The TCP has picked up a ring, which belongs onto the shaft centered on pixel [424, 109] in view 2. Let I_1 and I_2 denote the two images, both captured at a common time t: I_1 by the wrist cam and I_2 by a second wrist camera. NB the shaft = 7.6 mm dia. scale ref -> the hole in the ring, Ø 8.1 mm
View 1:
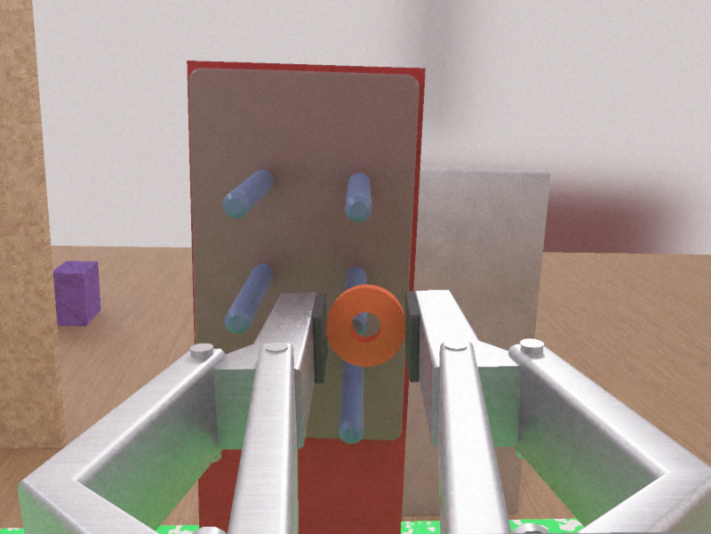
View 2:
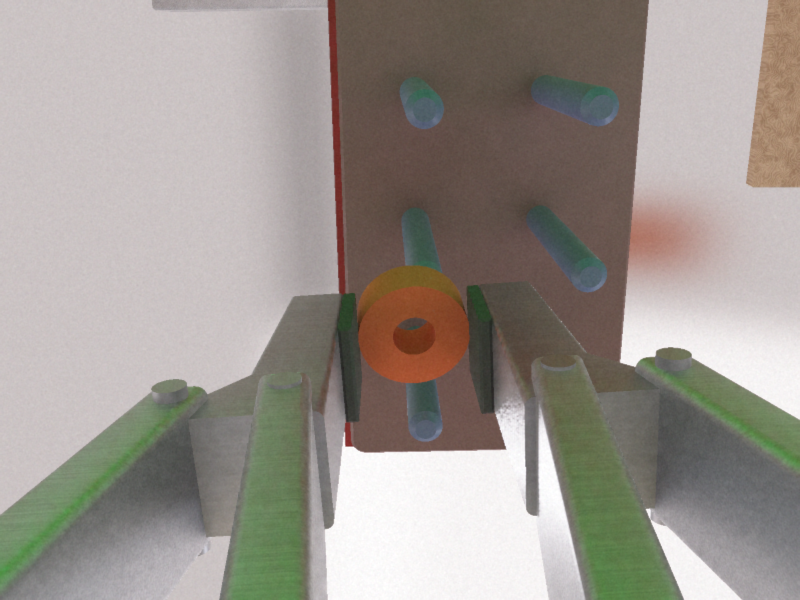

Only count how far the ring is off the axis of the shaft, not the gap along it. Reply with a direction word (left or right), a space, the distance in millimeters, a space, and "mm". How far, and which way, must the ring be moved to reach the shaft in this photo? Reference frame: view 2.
right 3 mm
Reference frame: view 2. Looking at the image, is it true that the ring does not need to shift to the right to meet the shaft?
No
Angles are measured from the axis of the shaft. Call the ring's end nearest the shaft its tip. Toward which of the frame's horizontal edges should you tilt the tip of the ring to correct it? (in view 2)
Toward the bottom edge
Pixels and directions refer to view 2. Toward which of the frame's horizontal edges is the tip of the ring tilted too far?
Toward the top edge
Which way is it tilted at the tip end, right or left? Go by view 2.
left
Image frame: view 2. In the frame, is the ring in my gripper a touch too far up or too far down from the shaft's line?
down
